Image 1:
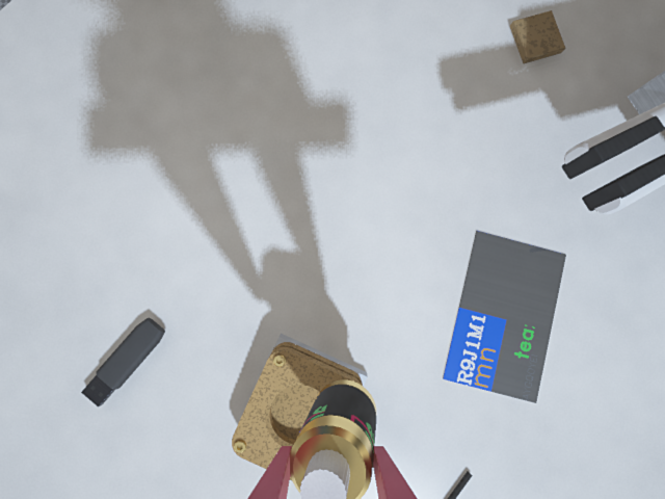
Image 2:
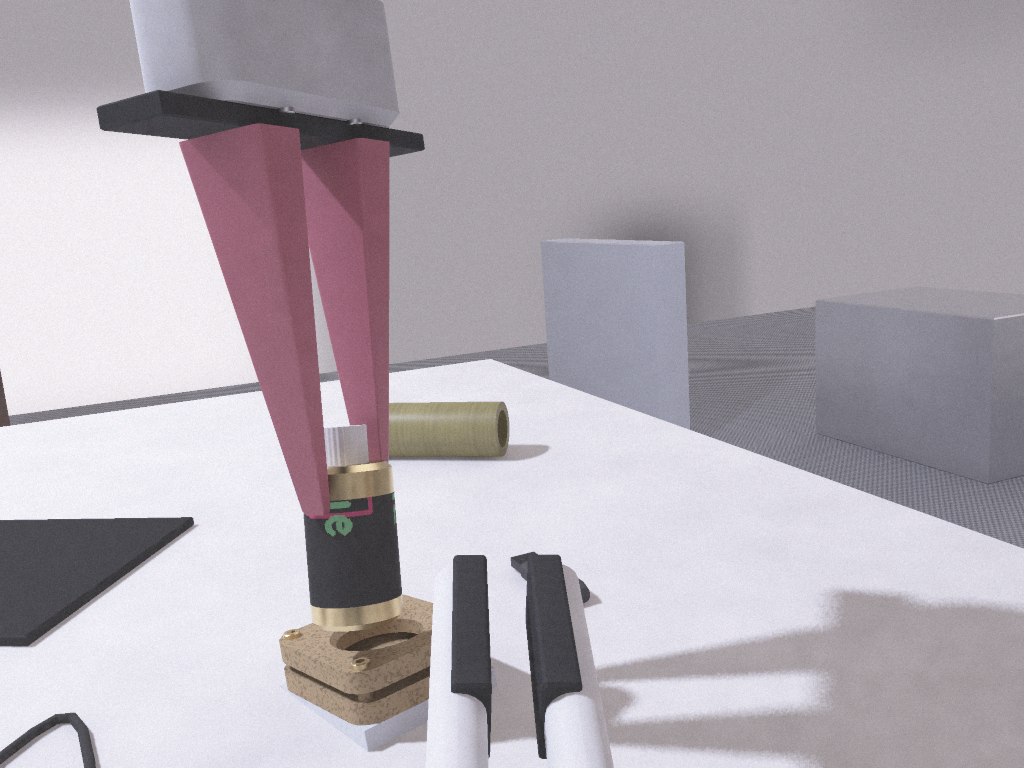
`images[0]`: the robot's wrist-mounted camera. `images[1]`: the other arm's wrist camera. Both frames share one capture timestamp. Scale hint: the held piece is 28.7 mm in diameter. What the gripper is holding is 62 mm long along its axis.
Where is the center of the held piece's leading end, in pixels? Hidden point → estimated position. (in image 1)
(345, 409)
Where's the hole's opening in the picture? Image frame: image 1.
(299, 416)
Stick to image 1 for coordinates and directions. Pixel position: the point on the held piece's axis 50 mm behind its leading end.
(328, 470)
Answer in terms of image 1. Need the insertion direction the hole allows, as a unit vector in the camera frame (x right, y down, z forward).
[0.00, -0.02, 1.00]
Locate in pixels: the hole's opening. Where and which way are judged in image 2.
(379, 630)
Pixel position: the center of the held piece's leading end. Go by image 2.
(358, 621)
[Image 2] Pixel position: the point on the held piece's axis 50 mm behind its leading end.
(346, 463)
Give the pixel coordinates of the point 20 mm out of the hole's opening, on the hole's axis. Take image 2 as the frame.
(369, 574)
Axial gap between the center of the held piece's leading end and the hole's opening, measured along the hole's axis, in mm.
12.5 mm
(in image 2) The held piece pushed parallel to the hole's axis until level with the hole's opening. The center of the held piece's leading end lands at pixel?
(364, 658)
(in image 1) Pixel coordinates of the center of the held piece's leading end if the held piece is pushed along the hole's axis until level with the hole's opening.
(344, 399)
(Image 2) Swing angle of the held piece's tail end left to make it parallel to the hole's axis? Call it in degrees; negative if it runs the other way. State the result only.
5
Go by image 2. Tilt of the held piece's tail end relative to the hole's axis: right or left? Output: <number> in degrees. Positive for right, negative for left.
5
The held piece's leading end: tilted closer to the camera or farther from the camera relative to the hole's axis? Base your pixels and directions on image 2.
Closer
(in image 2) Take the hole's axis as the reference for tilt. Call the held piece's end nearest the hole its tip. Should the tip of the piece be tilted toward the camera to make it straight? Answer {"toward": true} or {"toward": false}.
{"toward": false}
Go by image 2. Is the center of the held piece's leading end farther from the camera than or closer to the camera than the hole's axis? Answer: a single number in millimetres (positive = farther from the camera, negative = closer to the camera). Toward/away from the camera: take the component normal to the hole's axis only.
-23.0
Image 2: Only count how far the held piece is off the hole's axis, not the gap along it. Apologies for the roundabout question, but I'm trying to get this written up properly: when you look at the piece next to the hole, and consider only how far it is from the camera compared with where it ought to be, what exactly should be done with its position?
Move it farther from the camera
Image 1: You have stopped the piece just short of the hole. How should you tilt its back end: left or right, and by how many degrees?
Right, 8°
